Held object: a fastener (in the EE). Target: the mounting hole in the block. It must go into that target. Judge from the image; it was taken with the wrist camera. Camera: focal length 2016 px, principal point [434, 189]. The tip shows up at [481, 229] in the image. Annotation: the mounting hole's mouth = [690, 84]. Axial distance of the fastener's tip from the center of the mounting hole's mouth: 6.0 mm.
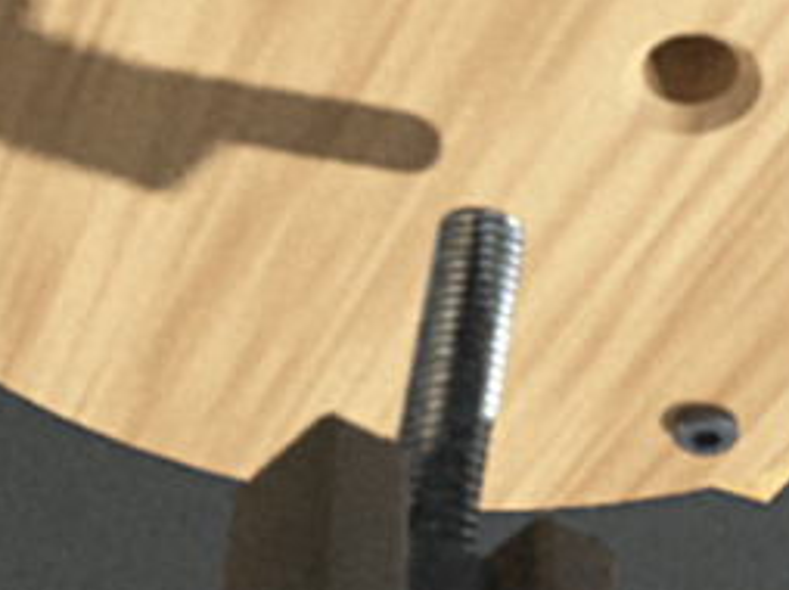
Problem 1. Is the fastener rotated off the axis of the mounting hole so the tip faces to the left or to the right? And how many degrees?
right, 7°
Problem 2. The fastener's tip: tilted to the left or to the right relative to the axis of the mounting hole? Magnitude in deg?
right, 7°
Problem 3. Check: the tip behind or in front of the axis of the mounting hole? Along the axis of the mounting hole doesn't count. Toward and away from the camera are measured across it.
behind
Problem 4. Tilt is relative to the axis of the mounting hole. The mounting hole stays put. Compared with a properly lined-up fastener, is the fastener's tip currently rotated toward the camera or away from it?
The tip is rotated 7° toward the camera.
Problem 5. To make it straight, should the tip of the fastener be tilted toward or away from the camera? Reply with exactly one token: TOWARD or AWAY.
AWAY
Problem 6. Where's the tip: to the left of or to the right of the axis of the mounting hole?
left
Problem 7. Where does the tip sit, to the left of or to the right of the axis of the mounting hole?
left
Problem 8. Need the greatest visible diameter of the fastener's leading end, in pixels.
88 px
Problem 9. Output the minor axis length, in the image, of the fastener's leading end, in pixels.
51 px
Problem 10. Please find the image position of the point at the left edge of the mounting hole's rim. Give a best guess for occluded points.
[641, 84]
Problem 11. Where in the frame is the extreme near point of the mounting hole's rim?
[692, 46]
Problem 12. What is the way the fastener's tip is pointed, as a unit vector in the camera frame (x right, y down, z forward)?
[0.16, -0.79, 0.60]
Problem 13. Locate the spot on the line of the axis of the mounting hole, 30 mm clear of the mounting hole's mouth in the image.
[713, 457]
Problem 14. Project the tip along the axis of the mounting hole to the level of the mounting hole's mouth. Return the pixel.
[484, 165]
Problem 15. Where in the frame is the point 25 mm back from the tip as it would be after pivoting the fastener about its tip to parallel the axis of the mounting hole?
[468, 547]
